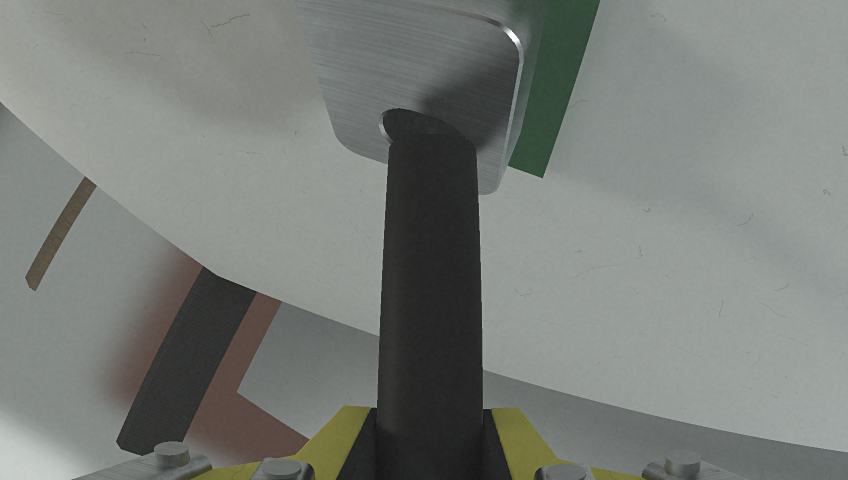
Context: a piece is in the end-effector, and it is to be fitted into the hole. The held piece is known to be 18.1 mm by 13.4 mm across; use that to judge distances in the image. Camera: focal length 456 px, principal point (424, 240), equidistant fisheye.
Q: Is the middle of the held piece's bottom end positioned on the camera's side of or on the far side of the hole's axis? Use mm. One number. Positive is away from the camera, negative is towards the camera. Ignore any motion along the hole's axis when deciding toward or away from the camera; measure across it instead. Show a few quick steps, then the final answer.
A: Tip at (432, 152), hole at (424, 139)
Gap along the axis ≈ 3.6 mm
Pushed straight in, it lands at (439, 139)
Its miss has a component of 7.0 px towards the camera
Scale that way ≈ 2.59 px/mm
Offset = 7.0 / 2.59 = 2.7 mm
Final answer: -2.7
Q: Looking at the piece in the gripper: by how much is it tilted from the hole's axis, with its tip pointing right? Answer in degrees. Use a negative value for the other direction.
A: -22
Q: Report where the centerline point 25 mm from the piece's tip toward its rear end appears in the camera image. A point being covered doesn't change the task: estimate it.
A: (431, 268)
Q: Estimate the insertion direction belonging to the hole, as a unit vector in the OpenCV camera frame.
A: [0.40, -0.84, 0.37]
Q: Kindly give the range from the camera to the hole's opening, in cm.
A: 9.8 cm
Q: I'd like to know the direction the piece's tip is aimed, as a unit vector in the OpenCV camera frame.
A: [0.01, -0.93, 0.37]
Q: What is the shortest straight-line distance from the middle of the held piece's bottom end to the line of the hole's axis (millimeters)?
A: 3.8
